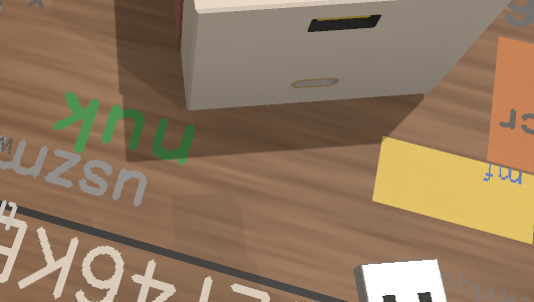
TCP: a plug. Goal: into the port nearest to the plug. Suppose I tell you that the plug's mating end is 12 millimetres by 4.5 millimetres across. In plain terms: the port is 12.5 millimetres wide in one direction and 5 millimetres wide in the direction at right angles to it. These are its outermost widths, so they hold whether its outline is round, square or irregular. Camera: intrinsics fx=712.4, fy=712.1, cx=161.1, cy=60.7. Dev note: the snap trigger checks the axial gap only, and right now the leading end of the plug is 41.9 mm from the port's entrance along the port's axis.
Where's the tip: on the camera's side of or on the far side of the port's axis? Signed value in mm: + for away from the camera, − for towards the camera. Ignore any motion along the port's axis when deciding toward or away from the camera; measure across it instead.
0

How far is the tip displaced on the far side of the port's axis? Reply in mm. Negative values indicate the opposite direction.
0

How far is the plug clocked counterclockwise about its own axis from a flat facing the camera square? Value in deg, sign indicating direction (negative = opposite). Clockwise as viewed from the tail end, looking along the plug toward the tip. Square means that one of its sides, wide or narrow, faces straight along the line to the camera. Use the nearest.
-18
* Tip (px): (394, 263)
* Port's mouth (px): (344, 23)
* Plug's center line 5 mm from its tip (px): (401, 297)
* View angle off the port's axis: 64°
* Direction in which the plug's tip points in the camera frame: [-0.07, -0.90, 0.43]
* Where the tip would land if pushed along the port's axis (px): (344, 23)
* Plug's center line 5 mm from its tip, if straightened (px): (401, 297)
